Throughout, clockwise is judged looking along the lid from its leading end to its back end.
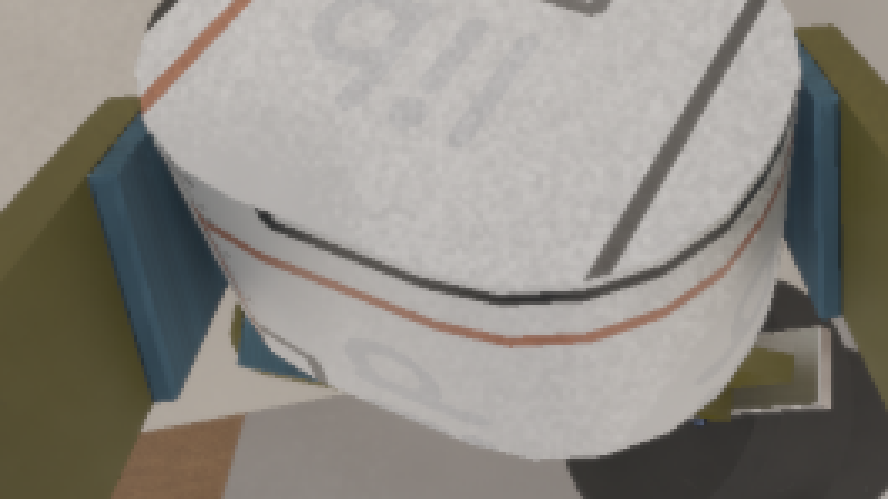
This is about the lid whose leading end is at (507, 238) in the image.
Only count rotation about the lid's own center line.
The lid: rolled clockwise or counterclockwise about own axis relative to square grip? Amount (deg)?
Counterclockwise, 32 degrees
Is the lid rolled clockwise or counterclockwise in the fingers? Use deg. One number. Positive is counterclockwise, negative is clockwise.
32
